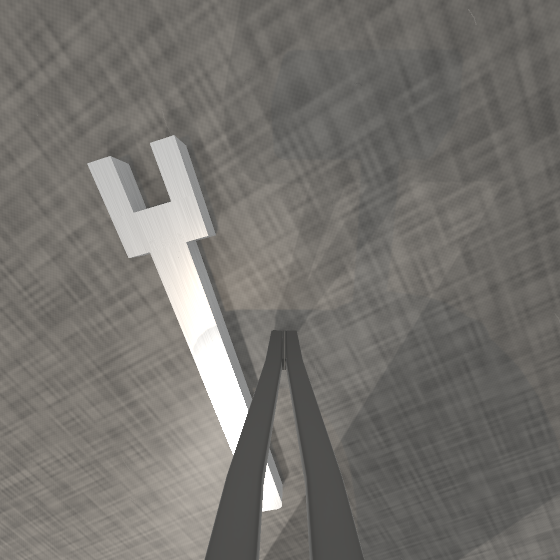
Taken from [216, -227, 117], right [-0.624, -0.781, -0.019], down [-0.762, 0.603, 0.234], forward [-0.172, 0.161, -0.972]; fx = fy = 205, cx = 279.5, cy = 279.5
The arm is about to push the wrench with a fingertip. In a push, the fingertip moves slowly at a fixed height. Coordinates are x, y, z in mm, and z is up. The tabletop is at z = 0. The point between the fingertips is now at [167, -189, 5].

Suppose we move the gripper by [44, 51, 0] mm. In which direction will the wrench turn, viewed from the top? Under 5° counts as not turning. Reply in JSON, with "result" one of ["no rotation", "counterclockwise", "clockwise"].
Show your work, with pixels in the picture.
The push goes from [284, 336] to [173, 331].
In the picture, it goes mostly left.
The center of mass is at [212, 347].
The push's line passes above the center of mass.
Pushing left, above the center of mass, turns it counterclockwise.
Answer: {"result": "counterclockwise"}

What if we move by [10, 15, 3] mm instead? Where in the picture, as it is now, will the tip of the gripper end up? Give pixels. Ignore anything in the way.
[253, 340]

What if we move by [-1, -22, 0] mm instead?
[315, 315]

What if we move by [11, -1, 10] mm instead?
[273, 330]

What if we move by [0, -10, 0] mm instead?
[296, 326]
